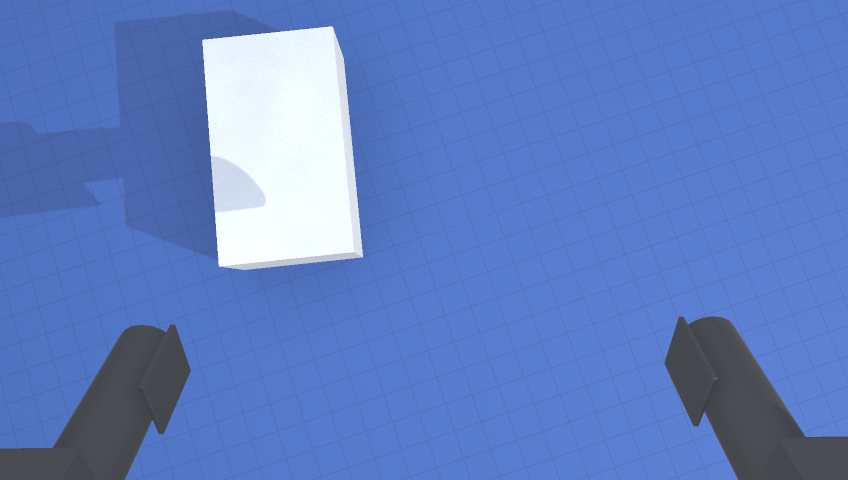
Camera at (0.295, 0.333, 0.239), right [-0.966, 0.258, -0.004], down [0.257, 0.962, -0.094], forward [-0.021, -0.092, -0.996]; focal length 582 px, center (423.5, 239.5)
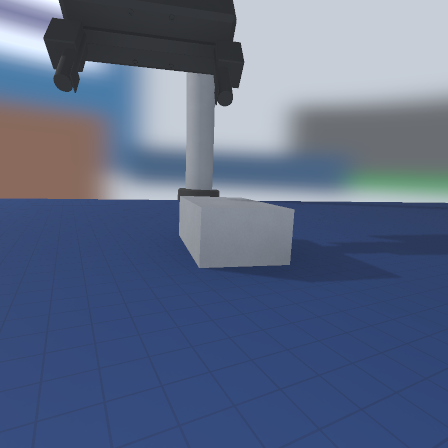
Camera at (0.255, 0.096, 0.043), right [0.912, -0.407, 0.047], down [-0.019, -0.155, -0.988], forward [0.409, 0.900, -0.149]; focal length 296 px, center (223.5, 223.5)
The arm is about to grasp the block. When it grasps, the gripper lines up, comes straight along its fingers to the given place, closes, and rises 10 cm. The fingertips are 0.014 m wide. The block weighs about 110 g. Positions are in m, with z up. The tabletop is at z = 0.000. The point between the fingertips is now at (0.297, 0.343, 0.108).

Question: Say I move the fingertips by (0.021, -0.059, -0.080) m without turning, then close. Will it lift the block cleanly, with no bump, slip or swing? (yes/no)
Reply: yes
